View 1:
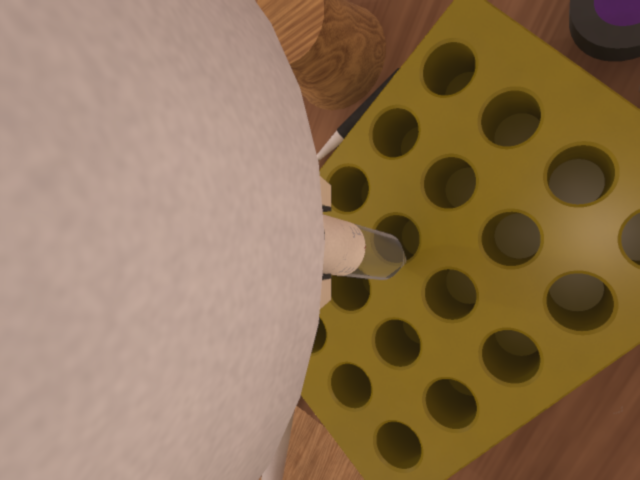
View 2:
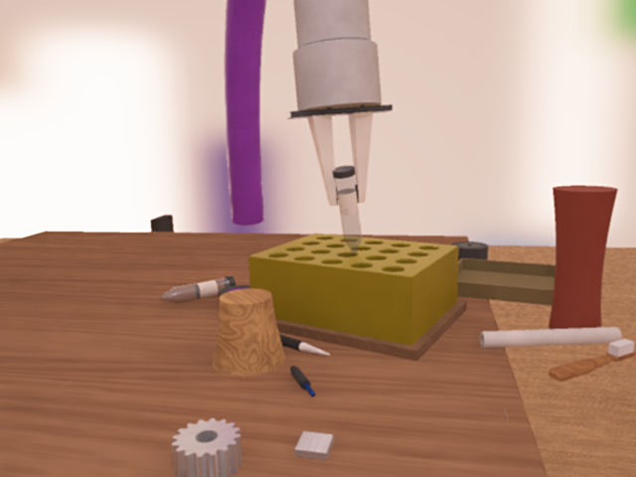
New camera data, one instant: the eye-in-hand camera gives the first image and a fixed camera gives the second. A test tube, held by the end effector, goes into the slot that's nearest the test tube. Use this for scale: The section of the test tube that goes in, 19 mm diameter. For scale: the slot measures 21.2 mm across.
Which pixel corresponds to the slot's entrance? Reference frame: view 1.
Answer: (395, 239)

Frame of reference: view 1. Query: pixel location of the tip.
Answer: (401, 260)

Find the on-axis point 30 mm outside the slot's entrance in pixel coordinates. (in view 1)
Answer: (368, 242)

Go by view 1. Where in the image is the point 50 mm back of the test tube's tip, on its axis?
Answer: (335, 246)

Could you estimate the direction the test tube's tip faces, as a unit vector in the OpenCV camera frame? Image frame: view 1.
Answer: [0.60, 0.12, 0.79]

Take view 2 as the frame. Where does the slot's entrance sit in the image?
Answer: (347, 254)

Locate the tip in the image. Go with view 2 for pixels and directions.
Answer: (354, 252)

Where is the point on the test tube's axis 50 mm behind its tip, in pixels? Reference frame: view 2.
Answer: (348, 208)

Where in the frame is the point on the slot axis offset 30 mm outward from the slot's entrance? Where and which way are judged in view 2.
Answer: (347, 226)

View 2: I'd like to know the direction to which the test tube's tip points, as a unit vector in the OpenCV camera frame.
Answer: [0.15, 0.92, 0.36]

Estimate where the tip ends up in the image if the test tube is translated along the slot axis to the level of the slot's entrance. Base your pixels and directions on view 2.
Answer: (354, 253)

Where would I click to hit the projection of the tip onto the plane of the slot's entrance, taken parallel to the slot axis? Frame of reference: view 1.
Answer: (401, 260)

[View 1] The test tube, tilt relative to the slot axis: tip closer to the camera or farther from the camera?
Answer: closer

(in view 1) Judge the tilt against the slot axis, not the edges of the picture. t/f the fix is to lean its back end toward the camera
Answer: true

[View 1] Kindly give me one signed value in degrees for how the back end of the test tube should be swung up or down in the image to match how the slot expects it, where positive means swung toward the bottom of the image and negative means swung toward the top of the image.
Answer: +11°

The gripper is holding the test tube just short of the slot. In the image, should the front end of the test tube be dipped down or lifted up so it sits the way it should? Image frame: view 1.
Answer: up

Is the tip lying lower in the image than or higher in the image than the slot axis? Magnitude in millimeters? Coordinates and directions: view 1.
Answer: lower, 9.6 mm

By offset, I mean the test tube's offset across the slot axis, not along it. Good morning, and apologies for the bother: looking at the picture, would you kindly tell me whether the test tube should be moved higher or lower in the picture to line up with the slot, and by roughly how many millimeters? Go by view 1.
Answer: Higher, by 9.6 mm

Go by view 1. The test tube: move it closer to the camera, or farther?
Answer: Farther

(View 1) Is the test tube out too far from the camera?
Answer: No

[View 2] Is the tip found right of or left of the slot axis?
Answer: right

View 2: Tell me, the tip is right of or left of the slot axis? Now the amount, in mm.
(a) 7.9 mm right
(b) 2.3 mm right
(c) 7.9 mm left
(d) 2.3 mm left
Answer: a

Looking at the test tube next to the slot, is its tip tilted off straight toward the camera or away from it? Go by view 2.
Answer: Its tip is tilted off away from the camera.

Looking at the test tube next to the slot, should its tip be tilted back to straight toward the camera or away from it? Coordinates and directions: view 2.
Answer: Its tip should be tilted back toward the camera.
